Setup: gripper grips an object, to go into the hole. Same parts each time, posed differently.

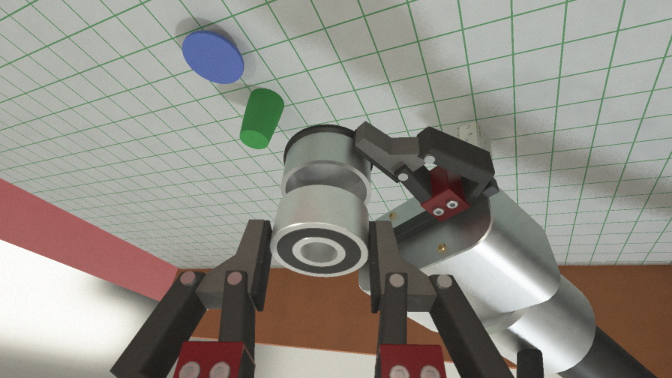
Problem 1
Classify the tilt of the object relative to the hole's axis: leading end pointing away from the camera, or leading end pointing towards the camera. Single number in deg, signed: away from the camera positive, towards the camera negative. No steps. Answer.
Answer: 0
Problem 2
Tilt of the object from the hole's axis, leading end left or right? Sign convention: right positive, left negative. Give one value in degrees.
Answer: +1
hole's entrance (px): [326, 193]
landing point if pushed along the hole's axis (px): [325, 178]

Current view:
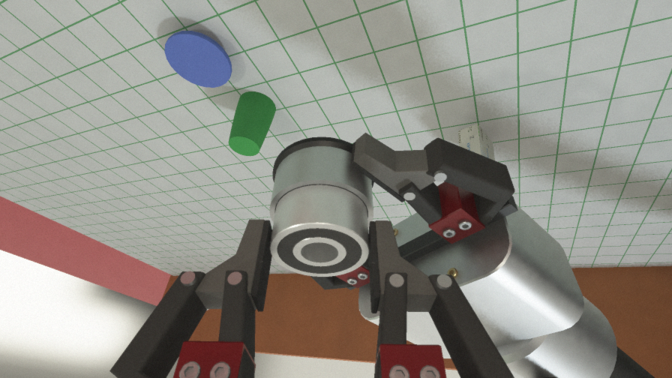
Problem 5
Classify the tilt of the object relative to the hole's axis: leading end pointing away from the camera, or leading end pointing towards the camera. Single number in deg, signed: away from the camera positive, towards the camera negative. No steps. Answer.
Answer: 0
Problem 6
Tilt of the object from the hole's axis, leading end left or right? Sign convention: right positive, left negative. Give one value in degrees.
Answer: 0
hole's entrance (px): [321, 215]
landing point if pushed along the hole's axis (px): [321, 215]
